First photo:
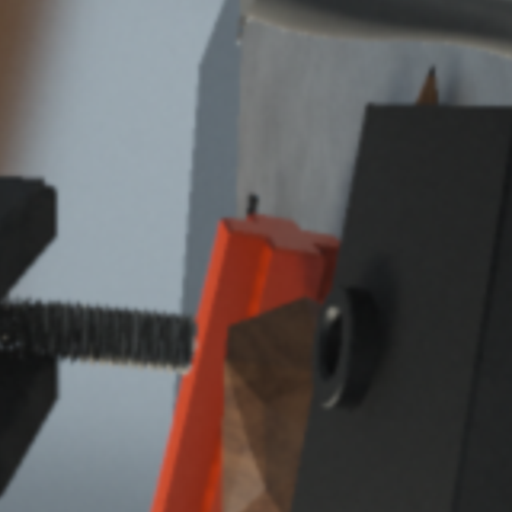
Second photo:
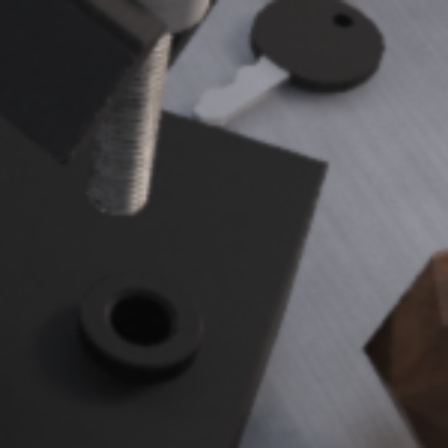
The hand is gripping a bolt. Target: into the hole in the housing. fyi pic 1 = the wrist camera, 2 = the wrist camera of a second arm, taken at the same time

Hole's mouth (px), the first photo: [329, 344]
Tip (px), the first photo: [190, 344]
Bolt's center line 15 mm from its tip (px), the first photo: [78, 332]
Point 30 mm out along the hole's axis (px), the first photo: [128, 316]
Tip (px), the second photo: [116, 195]
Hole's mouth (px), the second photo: [141, 317]
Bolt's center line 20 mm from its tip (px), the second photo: [132, 91]
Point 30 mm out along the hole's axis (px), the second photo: [171, 178]
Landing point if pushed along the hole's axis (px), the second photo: [98, 294]
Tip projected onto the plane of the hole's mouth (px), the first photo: [342, 364]

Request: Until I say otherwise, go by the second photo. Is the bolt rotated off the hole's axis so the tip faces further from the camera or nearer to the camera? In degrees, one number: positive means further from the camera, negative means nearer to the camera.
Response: -1

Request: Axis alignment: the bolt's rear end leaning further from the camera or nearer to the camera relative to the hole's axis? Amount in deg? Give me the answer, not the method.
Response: 1 degree further

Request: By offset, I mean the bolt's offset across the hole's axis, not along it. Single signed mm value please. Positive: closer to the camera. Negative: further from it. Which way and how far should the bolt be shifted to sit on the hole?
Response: 2.2

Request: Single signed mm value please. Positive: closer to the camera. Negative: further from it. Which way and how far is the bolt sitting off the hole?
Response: -2.2

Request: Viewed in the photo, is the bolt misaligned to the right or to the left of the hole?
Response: Left

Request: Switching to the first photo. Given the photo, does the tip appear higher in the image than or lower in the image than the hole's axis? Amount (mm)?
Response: 2.5 mm lower
